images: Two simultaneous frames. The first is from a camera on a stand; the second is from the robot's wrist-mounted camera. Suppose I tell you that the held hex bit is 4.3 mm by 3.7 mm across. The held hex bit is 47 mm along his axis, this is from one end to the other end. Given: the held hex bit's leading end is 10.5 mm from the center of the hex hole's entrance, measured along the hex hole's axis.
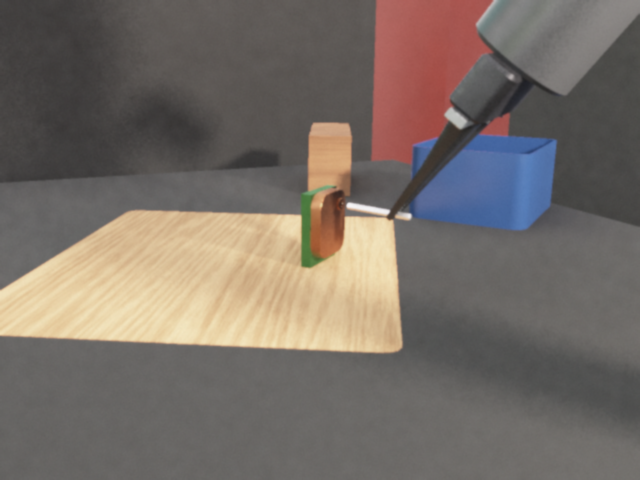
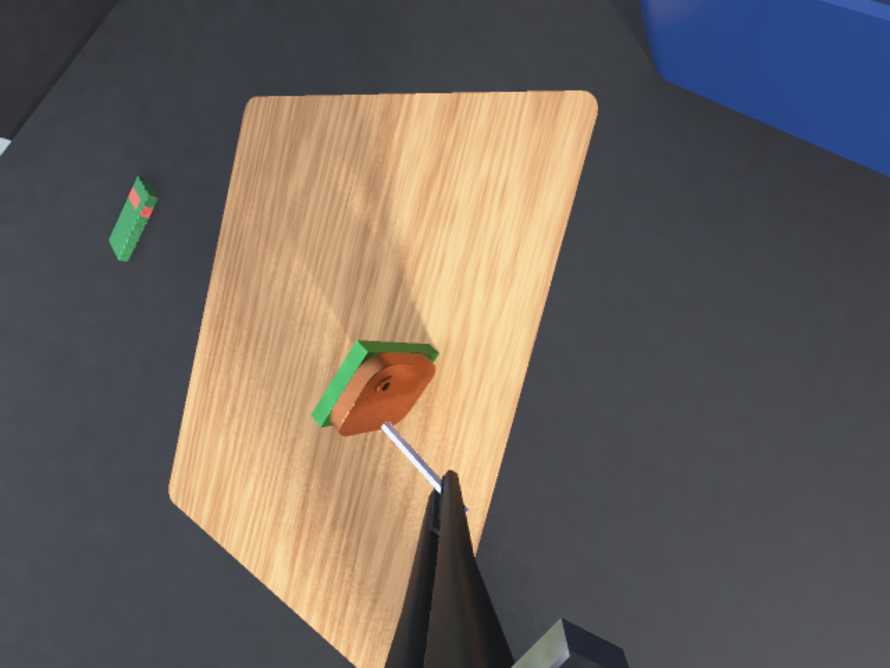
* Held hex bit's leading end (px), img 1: [348, 205]
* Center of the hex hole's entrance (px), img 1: [341, 204]
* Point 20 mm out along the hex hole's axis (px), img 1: [366, 207]
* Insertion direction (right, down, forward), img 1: [-0.89, -0.13, 0.44]
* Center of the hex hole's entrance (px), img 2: [386, 386]
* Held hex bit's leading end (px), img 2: [385, 424]
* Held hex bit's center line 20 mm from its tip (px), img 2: [417, 460]
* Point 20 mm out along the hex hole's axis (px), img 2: [416, 420]
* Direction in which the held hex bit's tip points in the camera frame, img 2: [-0.68, -0.62, 0.39]
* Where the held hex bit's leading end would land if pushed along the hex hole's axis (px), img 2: [369, 407]
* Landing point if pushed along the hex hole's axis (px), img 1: [334, 204]
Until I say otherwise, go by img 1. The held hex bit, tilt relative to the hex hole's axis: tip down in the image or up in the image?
Up
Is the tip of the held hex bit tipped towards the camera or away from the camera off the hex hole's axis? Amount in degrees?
0.1 degrees away
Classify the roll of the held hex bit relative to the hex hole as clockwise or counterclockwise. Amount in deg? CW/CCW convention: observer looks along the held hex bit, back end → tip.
Hard to tell from this view: somewhere between 23.0 degrees clockwise and 17.0 degrees counterclockwise. A closer look or another angle would help.
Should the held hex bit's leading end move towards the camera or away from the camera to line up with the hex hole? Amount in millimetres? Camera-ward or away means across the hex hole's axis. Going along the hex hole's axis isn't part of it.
11.2 mm away
